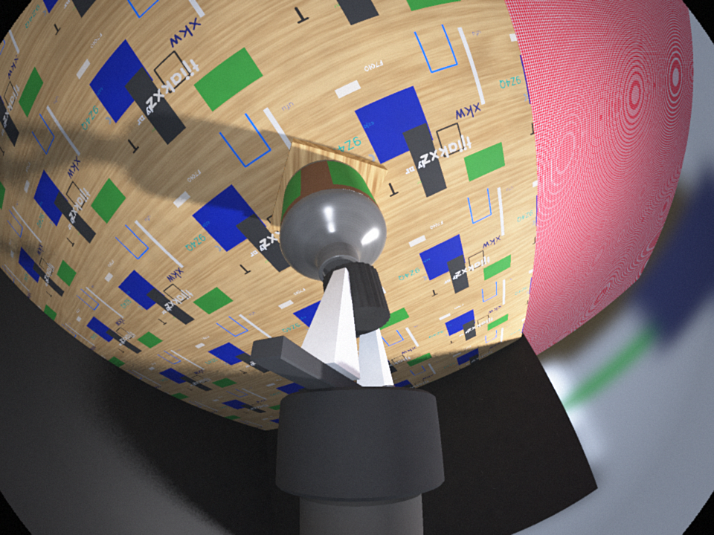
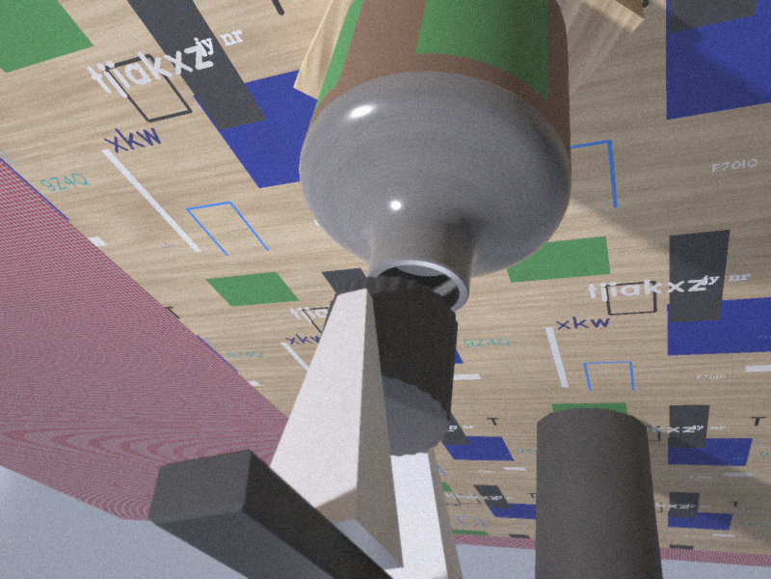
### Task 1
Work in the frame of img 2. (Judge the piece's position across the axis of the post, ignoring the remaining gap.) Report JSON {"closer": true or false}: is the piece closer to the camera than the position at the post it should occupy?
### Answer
{"closer": false}

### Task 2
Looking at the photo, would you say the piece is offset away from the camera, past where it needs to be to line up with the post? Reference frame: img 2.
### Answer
Yes

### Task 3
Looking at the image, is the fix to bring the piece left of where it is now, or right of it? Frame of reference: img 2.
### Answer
The fix is to bring it right.

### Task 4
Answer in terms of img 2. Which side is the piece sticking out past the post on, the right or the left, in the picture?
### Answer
left

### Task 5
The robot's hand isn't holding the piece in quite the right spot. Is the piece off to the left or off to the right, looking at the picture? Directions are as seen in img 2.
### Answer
It's off to the left.

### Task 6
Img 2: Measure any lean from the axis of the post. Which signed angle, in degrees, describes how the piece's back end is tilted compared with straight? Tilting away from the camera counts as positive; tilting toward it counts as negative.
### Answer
-9°

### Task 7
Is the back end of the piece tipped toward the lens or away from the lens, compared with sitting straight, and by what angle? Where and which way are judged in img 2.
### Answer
Toward the lens, 9°
